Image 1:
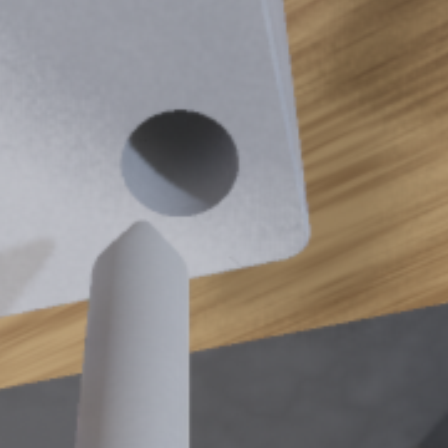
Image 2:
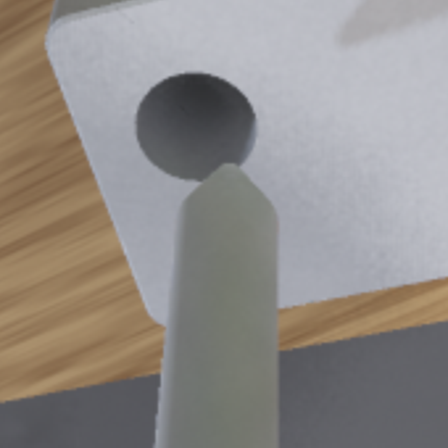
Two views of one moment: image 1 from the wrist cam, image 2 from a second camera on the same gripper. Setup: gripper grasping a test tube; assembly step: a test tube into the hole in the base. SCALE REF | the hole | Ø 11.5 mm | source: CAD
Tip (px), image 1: (142, 230)
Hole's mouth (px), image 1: (179, 165)
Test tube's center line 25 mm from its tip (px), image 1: (134, 404)
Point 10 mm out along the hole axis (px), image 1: (179, 221)
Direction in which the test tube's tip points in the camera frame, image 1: [0.02, -0.73, 0.69]
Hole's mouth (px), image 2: (196, 128)
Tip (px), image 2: (229, 173)
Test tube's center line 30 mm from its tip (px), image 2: (218, 403)
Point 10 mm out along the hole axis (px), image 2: (191, 188)
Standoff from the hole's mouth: 9.5 mm
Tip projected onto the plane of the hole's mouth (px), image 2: (232, 116)
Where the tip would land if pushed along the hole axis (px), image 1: (144, 176)
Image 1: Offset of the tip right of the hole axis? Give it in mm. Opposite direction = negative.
-3.4
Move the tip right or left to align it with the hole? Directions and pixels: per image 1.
Right
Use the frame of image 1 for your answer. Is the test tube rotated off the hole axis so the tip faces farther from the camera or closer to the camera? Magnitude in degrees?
0.0°
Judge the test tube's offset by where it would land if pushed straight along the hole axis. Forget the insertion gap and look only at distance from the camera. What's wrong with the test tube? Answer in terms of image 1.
Too far from the camera.
